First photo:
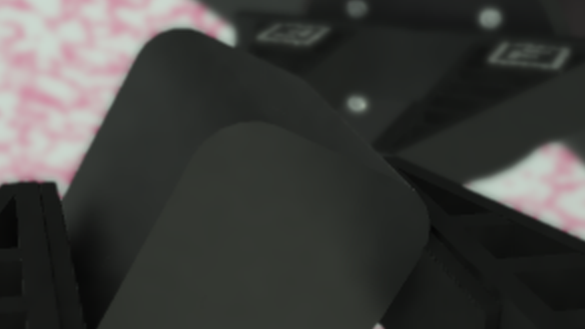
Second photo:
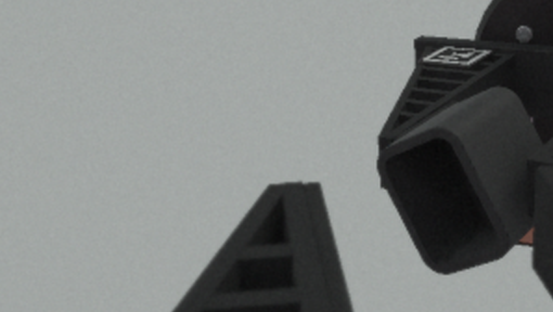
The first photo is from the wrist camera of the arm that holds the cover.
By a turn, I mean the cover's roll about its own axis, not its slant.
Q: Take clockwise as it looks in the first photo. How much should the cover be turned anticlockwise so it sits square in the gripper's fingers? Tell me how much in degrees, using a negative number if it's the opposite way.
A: 28
